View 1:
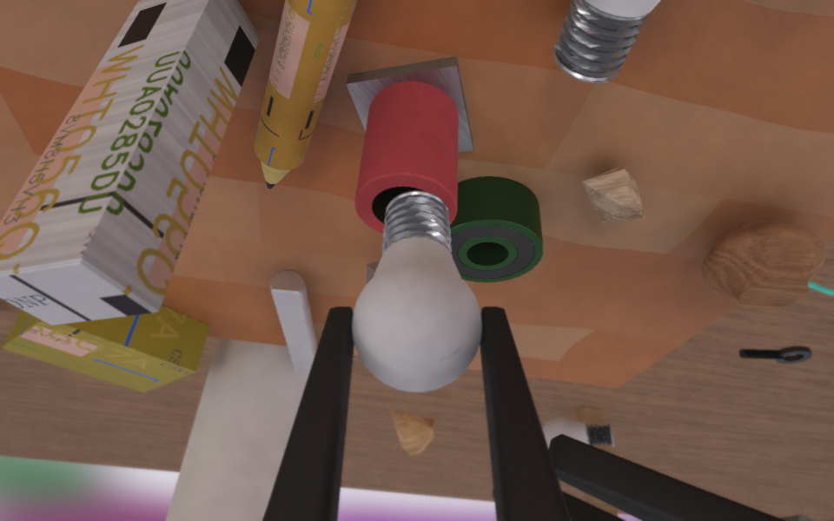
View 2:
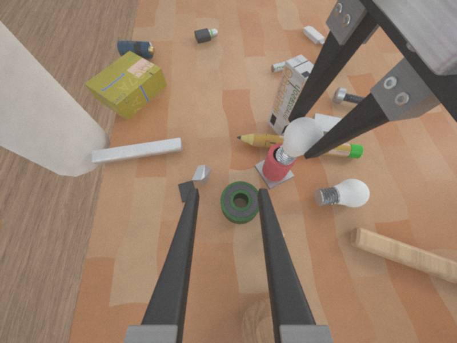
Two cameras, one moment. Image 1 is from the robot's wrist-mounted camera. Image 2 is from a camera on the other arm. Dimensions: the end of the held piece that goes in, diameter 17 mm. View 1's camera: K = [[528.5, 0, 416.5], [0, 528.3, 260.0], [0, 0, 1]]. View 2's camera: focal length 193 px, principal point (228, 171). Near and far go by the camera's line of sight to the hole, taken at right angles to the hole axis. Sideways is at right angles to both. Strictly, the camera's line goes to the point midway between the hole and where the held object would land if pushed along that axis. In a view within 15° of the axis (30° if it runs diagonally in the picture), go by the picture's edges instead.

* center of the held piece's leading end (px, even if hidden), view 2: (284, 157)
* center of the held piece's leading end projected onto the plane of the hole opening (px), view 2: (283, 157)
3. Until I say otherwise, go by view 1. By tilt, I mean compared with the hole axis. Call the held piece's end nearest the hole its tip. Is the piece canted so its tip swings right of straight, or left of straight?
Left
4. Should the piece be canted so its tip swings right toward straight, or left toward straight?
Right
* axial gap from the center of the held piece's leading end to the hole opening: 1.3 mm
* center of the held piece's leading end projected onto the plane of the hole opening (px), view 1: (417, 209)
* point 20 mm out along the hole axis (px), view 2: (288, 143)
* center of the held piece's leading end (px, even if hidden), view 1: (417, 213)
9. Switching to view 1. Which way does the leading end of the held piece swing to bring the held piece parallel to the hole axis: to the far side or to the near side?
near side
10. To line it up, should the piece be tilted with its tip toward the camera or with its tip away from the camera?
Tilt it 7.9° with its tip toward the camera.
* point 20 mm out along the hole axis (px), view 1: (400, 274)
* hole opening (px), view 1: (405, 209)
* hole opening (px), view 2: (282, 155)
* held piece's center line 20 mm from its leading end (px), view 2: (294, 146)
